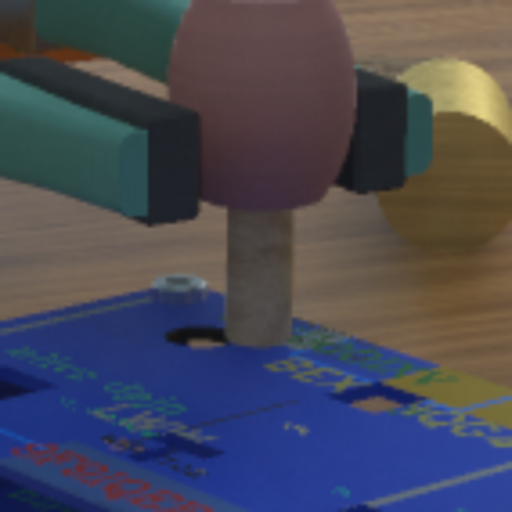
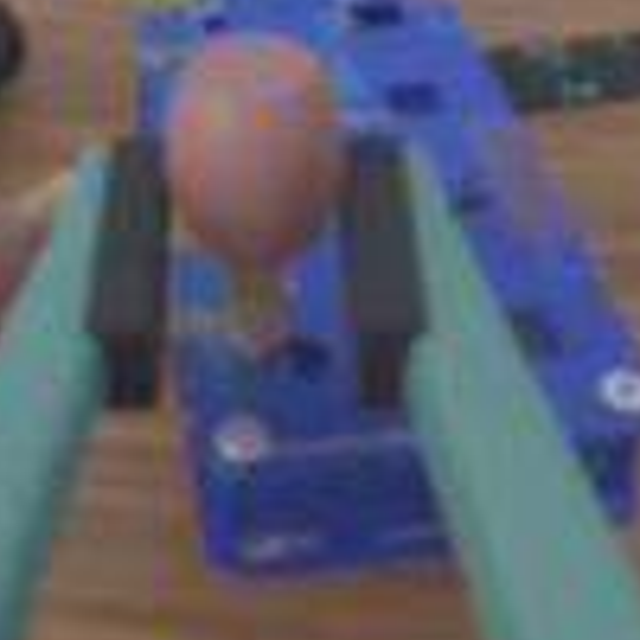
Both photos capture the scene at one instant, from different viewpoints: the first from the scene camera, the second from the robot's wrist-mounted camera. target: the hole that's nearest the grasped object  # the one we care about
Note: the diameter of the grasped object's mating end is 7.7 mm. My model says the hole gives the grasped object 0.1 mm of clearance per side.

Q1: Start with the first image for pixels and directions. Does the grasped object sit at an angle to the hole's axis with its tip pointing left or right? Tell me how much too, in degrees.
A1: 0°
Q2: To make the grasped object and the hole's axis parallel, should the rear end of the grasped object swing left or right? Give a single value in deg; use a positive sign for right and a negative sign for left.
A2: 0
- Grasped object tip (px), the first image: (259, 338)
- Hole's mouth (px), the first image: (201, 336)
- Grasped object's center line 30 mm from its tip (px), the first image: (261, 84)
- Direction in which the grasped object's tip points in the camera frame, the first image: [0.01, 0.97, 0.24]
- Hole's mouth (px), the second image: (296, 359)
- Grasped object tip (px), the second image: (256, 336)
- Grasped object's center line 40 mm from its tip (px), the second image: (256, 71)
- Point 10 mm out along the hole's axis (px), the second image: (297, 300)
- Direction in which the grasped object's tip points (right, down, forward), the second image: [0.00, 0.84, 0.54]
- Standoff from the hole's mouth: 0.2 mm
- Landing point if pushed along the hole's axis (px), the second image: (256, 337)
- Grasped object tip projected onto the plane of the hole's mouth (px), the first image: (259, 339)
